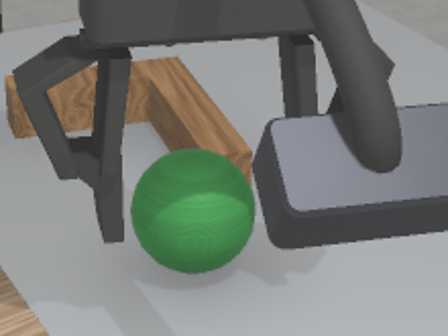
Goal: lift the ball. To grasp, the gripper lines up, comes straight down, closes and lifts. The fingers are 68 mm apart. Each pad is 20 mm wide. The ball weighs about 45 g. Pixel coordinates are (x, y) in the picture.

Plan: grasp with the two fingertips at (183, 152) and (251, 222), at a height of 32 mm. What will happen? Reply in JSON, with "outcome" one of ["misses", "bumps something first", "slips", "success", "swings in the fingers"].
{"outcome": "success"}
